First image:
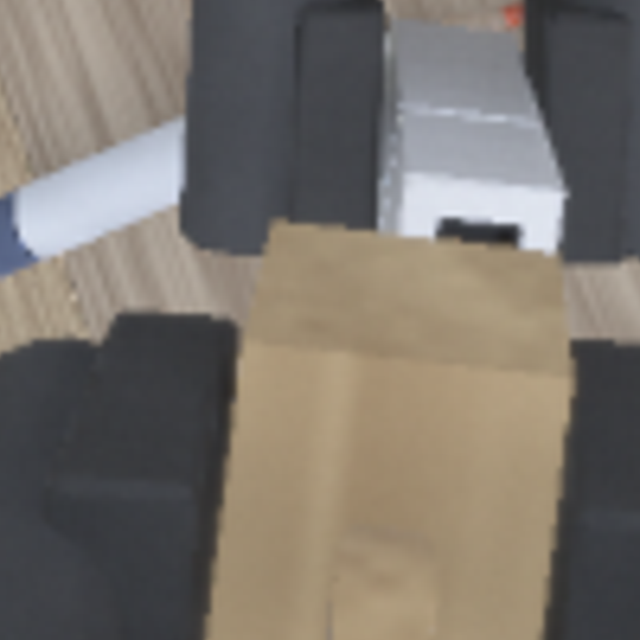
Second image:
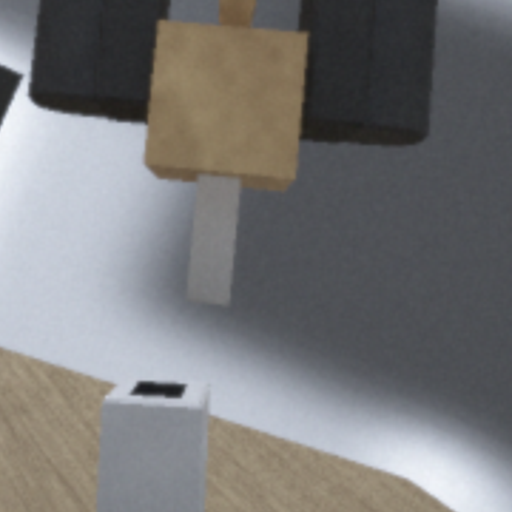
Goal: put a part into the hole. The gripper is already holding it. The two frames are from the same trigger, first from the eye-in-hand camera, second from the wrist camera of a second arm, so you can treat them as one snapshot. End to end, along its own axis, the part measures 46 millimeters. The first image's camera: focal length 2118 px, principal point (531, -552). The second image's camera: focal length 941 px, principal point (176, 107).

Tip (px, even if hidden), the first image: (400, 325)
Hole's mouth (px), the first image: (471, 288)
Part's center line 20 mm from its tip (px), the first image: (388, 489)
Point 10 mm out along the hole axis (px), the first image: (481, 349)
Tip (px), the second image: (208, 301)
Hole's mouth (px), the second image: (159, 389)
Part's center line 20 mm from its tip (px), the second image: (225, 125)
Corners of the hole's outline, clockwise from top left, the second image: (139, 380), (187, 383), (181, 398), (128, 395)
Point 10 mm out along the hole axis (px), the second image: (163, 298)
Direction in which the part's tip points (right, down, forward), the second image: [-0.10, 0.98, -0.14]
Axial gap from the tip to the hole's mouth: 10.0 mm
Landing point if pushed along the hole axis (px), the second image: (204, 393)
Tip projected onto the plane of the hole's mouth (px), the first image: (395, 265)

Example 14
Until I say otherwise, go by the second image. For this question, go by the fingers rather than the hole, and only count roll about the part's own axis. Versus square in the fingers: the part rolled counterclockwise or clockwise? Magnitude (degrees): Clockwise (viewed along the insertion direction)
2.7 deg clockwise

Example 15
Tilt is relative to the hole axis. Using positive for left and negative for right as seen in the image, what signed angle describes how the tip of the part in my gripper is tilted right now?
3.4°

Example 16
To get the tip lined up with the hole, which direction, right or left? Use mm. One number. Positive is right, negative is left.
-5.1

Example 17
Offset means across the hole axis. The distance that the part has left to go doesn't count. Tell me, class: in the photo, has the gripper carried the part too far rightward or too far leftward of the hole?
It has carried it too far rightward.

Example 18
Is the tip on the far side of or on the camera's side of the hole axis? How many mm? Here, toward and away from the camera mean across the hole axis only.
1.3 mm to the camera's side

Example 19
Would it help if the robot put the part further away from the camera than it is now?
Yes

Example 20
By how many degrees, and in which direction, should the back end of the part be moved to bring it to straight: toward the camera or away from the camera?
1.9°, toward the camera

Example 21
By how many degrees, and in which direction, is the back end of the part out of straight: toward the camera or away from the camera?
1.9°, away from the camera

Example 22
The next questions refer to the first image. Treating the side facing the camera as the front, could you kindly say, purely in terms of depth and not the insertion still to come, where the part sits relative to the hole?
In front of it

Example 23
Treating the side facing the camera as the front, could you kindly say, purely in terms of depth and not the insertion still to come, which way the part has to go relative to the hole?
Toward the back
